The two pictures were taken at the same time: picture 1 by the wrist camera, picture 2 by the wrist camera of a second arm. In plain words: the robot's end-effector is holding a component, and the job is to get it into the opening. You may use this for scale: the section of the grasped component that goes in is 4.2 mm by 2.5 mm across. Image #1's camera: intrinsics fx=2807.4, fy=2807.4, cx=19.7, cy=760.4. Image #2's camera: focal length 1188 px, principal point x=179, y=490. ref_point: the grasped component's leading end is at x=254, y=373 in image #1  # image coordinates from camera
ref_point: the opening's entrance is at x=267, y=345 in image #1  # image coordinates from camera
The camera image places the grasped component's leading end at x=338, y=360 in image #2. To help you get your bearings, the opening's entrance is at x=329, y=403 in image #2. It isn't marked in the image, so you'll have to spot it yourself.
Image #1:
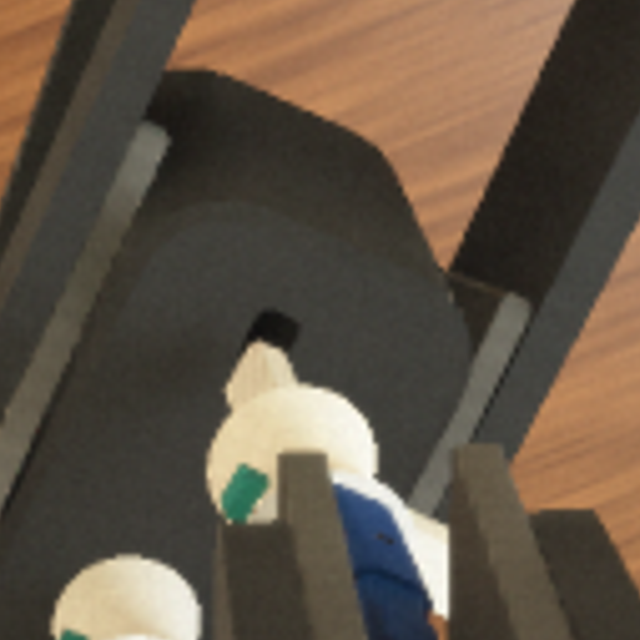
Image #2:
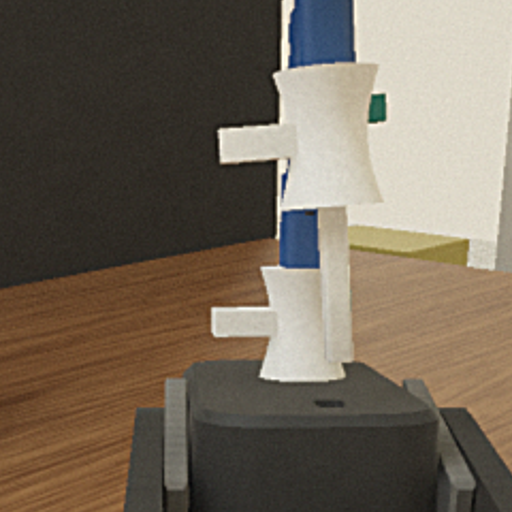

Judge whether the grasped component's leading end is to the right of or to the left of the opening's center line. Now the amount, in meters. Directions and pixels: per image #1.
0.001 m left
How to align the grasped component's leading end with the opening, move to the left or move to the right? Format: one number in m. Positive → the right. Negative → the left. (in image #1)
0.001
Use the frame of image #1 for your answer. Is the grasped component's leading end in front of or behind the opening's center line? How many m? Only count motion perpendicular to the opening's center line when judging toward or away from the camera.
0.000 m
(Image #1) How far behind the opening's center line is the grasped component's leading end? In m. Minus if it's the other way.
0.000
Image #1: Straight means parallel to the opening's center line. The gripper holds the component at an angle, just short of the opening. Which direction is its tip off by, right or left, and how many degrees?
Left, 3.0 degrees
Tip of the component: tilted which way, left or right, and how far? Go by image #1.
3.0° to the left
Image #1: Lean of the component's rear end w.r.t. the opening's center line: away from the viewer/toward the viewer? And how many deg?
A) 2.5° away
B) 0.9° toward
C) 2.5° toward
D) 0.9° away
A
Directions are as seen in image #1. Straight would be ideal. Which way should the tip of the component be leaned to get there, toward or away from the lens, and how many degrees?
Away from the lens, 2.5°
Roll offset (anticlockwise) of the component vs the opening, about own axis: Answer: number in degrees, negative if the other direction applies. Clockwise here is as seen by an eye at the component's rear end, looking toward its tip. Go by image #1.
-3.0
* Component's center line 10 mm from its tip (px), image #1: x=278, y=433
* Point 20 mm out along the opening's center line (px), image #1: x=297, y=458
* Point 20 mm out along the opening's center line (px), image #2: x=334, y=197
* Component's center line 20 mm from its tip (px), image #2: x=329, y=153
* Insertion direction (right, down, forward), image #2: [0.01, 0.98, 0.22]
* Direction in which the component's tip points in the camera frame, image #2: [0.07, 0.97, 0.22]
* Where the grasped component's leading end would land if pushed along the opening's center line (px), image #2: x=337, y=402
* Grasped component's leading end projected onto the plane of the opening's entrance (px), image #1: x=249, y=351
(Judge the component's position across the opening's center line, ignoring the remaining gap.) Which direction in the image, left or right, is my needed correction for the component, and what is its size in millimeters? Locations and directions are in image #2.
Left, 1 mm
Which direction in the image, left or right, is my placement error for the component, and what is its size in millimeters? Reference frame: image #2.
Right, 1 mm
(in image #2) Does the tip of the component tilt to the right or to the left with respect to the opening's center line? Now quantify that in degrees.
3.8° right
